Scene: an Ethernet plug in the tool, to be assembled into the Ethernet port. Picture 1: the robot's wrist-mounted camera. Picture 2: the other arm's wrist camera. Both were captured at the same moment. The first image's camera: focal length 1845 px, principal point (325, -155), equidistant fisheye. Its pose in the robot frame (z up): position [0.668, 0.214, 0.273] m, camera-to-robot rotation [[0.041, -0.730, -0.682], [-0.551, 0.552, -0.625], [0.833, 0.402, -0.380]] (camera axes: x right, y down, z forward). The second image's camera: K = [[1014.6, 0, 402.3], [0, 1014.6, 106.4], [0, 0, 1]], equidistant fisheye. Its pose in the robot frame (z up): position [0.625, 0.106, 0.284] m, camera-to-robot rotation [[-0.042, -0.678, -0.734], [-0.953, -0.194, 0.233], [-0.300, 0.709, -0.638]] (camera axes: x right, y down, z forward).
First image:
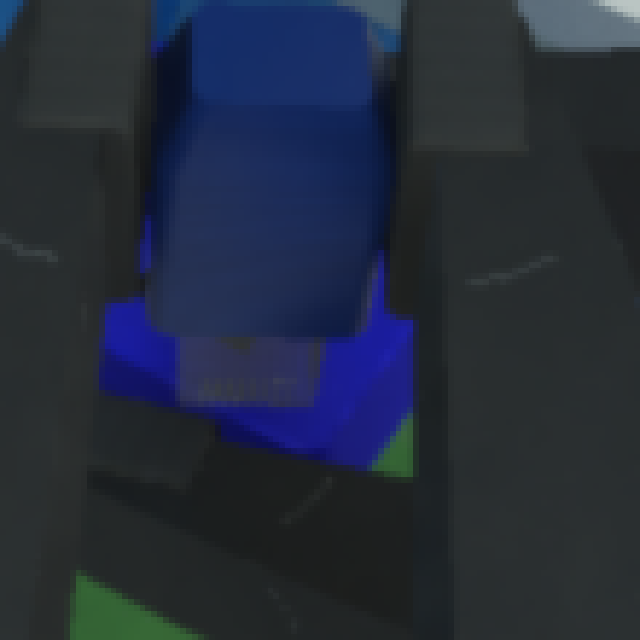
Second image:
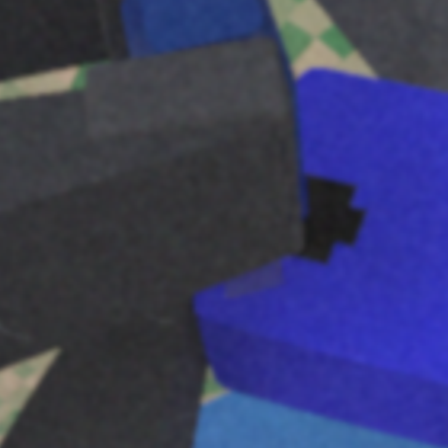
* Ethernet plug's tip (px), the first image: (244, 374)
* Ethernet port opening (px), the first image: (208, 294)
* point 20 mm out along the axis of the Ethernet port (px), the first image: (211, 146)
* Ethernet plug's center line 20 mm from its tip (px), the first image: (260, 234)
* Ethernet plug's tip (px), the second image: (243, 250)
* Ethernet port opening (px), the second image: (313, 217)
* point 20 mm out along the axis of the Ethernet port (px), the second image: (307, 102)
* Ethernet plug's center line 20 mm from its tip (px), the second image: (223, 143)
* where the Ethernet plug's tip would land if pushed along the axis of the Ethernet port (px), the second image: (244, 254)
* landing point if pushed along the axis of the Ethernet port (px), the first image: (243, 379)
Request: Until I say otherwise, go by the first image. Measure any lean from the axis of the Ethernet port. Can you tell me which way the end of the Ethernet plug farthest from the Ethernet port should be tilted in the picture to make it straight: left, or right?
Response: Left
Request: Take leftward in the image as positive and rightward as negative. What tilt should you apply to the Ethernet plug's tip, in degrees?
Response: -2°
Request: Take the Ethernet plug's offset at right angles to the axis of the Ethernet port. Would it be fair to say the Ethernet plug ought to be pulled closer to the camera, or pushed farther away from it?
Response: pushed
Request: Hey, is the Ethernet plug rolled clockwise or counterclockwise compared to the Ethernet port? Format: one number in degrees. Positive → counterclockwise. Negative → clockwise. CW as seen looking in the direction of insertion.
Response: 34
